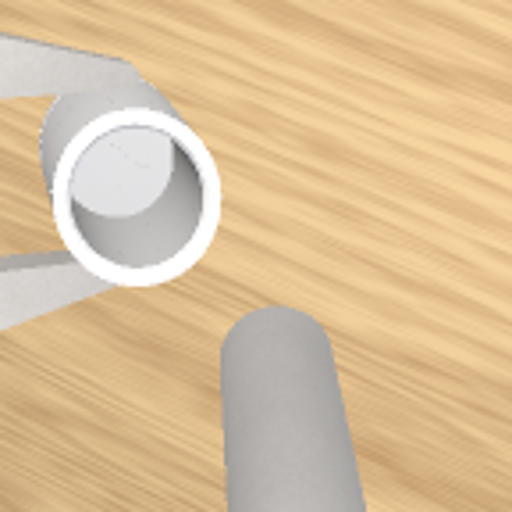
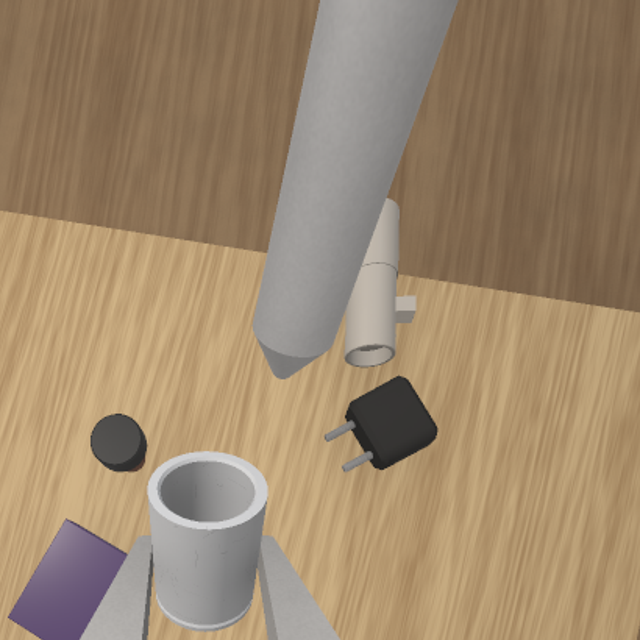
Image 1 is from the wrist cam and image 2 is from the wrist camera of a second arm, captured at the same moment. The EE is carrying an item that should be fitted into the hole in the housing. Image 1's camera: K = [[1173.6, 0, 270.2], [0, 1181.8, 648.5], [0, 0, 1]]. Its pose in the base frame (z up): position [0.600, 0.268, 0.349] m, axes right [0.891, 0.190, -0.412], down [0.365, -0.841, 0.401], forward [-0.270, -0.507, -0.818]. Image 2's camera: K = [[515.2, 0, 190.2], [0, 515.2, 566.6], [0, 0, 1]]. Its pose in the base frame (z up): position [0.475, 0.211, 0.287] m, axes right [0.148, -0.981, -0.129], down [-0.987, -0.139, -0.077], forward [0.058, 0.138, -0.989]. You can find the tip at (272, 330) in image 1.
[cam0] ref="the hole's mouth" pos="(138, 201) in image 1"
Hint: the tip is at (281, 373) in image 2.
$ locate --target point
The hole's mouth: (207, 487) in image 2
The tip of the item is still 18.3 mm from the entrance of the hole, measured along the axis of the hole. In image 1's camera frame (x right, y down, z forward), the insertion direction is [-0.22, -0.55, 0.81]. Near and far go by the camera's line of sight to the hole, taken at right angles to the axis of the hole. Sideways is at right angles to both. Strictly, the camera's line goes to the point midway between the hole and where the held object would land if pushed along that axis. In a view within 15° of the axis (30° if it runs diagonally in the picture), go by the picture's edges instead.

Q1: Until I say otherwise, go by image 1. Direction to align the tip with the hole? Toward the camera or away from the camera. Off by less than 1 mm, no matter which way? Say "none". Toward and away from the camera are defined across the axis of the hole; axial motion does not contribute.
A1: Toward
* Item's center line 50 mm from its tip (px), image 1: (293, 495)
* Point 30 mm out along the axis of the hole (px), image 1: (163, 251)
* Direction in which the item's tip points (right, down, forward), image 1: [-0.06, -0.64, 0.77]
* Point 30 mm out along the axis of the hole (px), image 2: (211, 364)
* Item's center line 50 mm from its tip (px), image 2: (362, 89)
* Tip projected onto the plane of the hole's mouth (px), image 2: (272, 440)
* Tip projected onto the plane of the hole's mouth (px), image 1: (249, 296)
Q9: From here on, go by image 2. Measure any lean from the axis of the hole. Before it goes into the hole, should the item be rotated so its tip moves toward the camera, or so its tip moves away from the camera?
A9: It should be rotated so its tip moves toward the camera.
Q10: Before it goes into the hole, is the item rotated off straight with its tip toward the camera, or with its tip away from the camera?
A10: It's rotated with its tip away from the camera.
